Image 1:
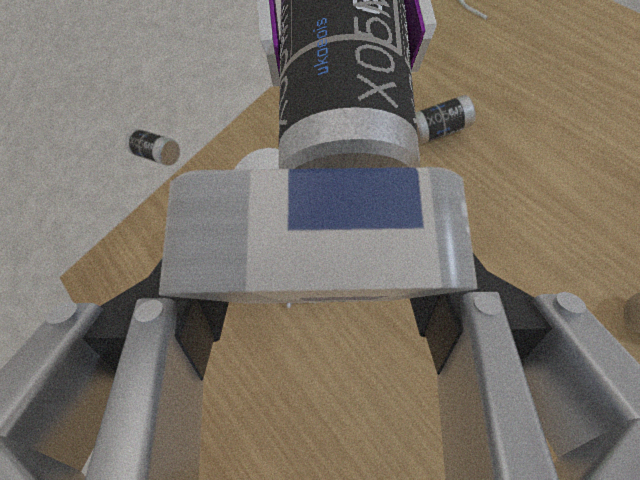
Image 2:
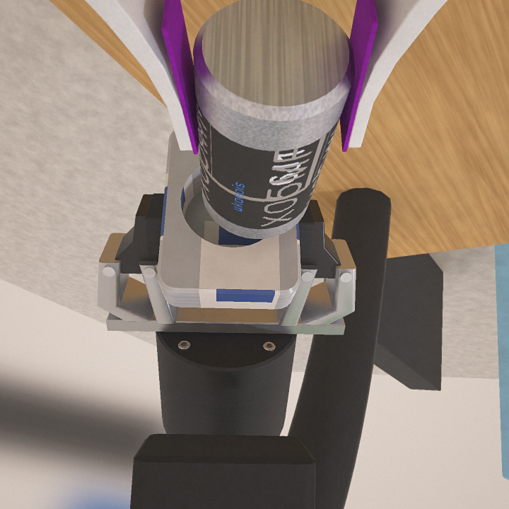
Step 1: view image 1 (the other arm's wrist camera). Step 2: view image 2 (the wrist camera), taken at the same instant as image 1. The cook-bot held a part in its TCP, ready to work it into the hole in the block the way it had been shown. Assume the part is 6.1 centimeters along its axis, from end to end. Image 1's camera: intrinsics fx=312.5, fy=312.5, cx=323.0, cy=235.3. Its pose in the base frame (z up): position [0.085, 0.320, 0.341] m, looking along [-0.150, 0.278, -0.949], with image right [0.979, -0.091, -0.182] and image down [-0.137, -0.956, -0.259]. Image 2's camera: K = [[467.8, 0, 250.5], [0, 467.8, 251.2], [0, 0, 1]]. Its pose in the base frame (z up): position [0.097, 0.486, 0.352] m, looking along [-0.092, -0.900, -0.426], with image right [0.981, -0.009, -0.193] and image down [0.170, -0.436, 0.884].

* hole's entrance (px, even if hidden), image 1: (320, 225)
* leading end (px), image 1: (348, 183)
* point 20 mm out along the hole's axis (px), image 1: (318, 154)
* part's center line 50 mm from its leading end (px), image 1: (342, 23)
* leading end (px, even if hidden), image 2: (255, 193)
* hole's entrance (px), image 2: (232, 200)
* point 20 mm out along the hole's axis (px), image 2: (234, 168)
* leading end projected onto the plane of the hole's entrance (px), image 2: (253, 207)
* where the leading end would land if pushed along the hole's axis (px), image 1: (350, 222)
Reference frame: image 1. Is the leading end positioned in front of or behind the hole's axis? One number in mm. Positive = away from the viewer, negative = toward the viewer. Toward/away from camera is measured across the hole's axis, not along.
-3
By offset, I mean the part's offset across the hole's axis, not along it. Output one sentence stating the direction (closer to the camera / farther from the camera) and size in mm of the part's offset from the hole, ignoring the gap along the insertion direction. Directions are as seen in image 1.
The part is 3 mm closer to the camera.
